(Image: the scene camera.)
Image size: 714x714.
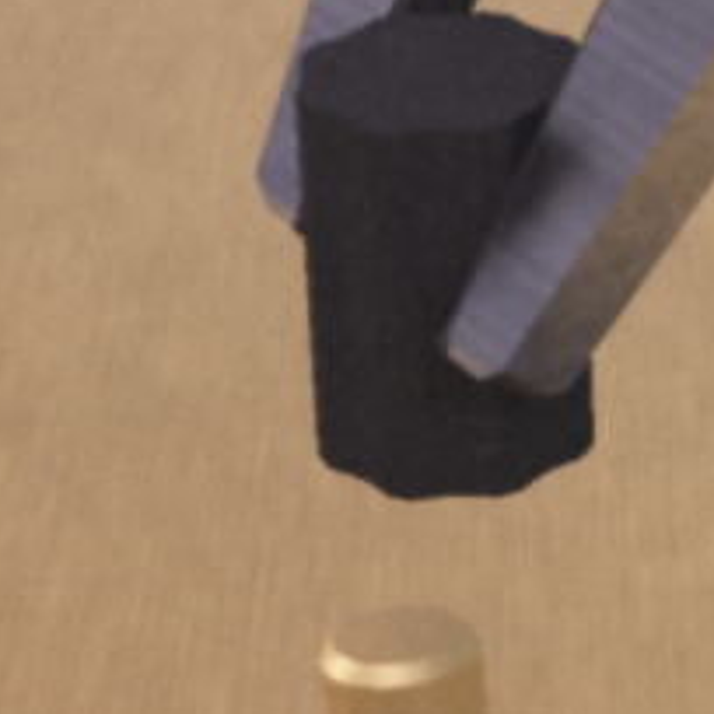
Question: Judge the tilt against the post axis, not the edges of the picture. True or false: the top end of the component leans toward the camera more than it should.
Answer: True
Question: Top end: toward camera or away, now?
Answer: toward
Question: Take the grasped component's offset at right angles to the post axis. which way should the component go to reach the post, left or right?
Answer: left
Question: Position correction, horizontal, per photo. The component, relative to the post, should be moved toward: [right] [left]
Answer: Left
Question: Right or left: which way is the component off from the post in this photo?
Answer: It's off to the right.
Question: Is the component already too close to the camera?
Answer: No
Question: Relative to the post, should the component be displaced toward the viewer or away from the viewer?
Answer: Toward the viewer
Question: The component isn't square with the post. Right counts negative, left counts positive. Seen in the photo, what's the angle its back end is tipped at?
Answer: -3°
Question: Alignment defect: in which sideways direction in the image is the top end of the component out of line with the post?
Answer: Right
